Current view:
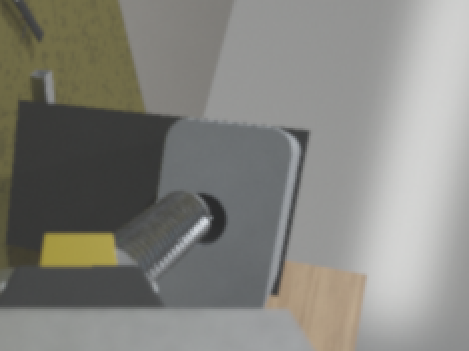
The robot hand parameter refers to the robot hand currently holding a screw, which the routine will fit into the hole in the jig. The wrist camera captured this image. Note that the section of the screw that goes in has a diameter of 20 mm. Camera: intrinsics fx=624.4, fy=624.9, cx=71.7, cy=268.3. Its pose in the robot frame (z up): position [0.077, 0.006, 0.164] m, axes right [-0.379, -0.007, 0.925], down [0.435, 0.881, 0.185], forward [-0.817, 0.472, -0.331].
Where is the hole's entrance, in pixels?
[199, 219]

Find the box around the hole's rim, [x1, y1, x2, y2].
[172, 192, 227, 246]

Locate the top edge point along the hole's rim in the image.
[200, 192]

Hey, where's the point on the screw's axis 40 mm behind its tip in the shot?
[137, 255]

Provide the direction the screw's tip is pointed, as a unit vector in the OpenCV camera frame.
[0.50, -0.37, 0.78]

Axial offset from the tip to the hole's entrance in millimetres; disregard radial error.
Unclear when looking along the axis: about 13 to 39 mm. A side view would settle it.

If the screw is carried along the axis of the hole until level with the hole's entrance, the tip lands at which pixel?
[199, 209]

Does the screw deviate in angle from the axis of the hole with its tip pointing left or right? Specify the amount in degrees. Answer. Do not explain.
Right, 10°

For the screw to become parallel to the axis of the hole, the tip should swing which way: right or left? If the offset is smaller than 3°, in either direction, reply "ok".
Left

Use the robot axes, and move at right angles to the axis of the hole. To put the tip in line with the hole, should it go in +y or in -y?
+y

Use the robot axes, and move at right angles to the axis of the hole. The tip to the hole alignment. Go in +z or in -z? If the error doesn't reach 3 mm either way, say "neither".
neither

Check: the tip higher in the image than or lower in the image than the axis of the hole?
Higher

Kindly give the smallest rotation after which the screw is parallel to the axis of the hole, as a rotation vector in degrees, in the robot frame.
[-2, -8, -14]

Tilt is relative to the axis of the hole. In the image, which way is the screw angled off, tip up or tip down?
Tip up

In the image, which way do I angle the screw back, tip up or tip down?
Tip down

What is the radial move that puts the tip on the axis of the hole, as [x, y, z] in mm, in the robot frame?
[1.1, 3.9, 0.8]
